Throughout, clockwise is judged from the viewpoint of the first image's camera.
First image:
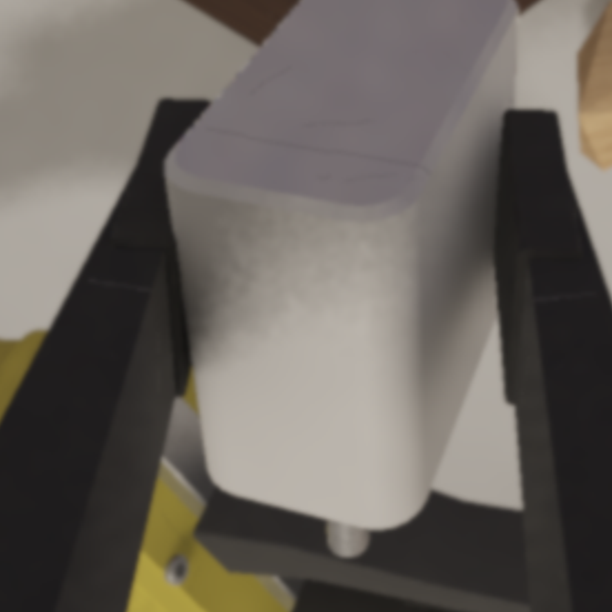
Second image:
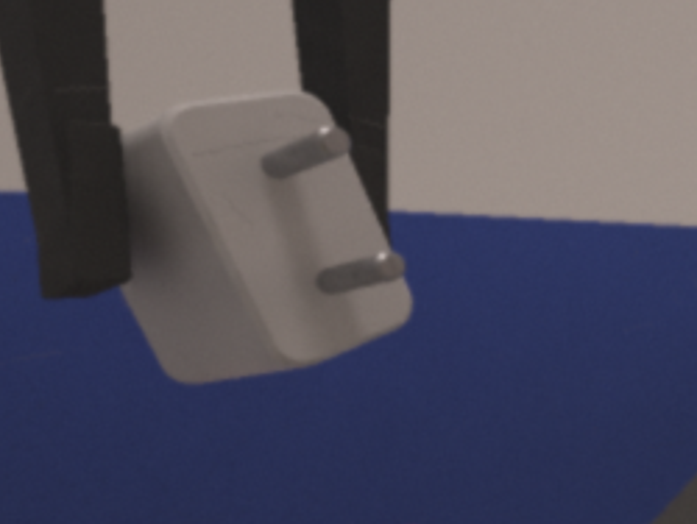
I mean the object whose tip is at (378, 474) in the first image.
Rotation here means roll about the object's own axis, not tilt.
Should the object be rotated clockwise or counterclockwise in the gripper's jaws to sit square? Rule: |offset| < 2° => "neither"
Counterclockwise
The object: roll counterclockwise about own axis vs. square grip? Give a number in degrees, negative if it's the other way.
-17.9
